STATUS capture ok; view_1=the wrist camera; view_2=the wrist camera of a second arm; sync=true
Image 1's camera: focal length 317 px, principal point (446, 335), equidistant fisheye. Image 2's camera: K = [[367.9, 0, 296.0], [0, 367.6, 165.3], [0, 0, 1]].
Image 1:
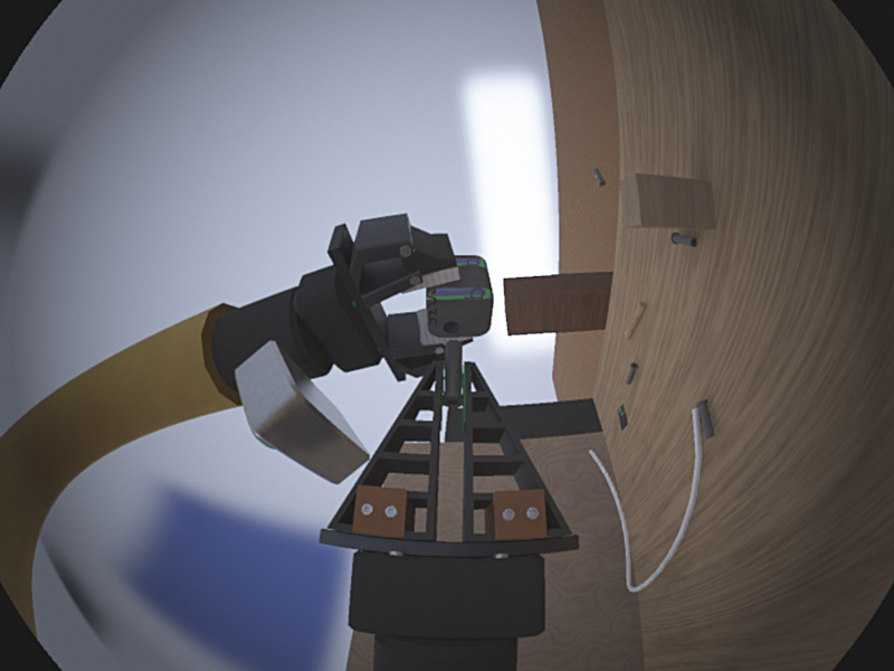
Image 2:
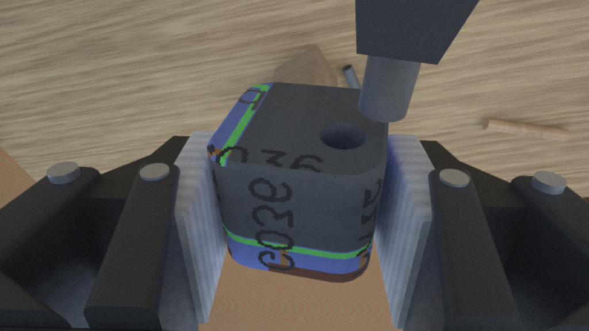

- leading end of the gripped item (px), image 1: (454, 344)
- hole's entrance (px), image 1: (451, 327)
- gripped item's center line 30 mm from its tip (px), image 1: (452, 400)
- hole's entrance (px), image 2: (343, 135)
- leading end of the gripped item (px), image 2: (382, 108)
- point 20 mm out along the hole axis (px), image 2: (351, 20)
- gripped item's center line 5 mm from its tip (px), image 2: (388, 81)
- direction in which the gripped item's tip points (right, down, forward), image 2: [-0.04, 0.73, 0.68]
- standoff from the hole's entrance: 0.6 cm
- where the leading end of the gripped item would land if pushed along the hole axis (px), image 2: (378, 136)
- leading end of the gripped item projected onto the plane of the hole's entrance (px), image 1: (453, 336)
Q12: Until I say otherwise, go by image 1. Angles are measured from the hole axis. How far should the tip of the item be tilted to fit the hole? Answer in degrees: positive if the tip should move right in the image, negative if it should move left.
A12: -4°
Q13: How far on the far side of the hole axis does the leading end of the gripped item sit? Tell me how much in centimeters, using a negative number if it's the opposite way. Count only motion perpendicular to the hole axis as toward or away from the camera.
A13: 0.6
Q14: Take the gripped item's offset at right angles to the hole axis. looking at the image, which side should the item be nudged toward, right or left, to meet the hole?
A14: left
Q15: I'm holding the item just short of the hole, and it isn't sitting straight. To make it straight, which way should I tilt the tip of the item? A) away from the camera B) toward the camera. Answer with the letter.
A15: A
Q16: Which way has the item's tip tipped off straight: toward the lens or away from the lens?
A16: Toward the lens, by 4°.
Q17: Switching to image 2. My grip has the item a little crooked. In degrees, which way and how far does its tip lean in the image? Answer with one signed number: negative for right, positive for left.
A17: 4°
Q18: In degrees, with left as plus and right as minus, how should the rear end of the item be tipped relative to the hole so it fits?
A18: +4°
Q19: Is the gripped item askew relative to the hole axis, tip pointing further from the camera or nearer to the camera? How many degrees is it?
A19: further, 3 degrees
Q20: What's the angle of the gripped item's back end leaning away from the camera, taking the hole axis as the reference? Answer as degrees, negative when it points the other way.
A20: -3
